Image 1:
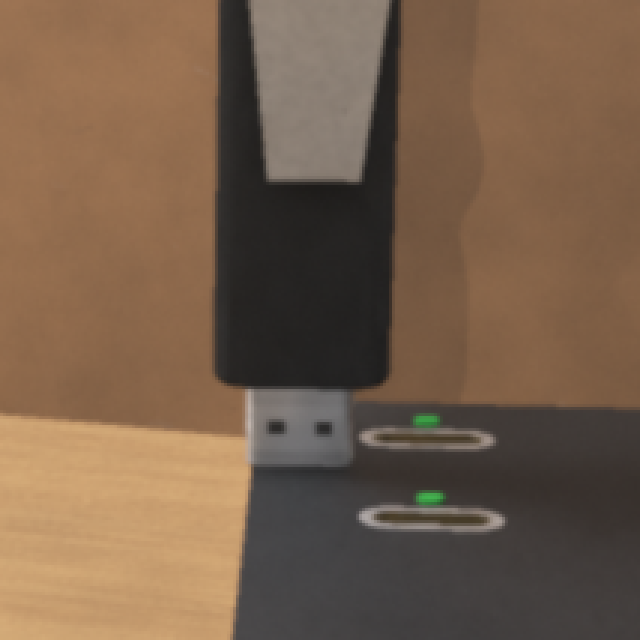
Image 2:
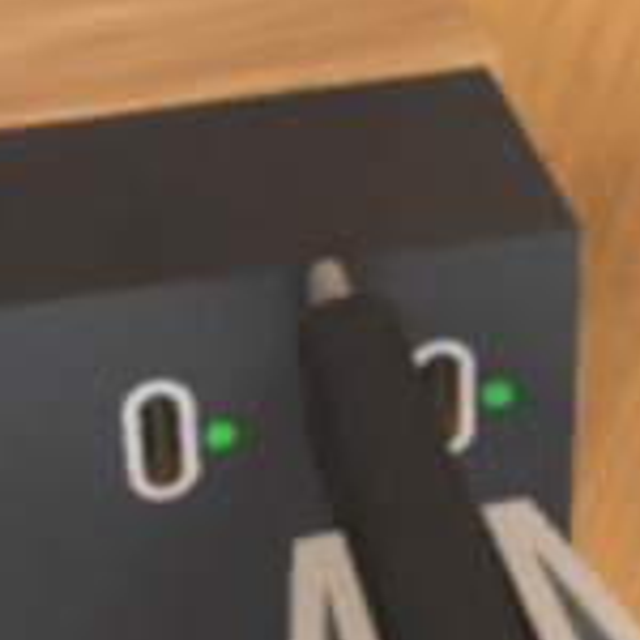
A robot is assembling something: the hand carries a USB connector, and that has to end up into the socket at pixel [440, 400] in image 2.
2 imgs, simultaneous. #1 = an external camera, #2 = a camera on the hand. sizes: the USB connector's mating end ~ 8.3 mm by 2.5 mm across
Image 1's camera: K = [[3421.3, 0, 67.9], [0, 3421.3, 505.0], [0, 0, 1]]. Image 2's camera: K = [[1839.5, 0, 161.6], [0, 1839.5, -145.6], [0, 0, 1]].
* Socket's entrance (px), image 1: (427, 438)
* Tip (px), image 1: (298, 463)
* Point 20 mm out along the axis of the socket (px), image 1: (436, 195)
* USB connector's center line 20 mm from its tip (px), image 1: (304, 214)
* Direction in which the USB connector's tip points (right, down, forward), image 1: [0.00, 0.95, 0.31]
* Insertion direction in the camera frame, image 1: [0.00, 0.95, 0.31]
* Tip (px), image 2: (327, 306)
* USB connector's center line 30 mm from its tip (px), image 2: (439, 633)
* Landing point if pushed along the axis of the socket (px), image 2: (327, 304)
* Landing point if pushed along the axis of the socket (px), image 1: (298, 465)

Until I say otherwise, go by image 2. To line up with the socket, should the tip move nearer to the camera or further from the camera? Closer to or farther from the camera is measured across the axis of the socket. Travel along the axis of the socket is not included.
Further

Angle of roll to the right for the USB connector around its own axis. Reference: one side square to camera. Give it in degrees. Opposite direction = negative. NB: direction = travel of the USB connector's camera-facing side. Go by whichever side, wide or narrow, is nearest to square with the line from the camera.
12

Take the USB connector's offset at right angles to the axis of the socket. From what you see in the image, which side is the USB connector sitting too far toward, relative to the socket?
The left
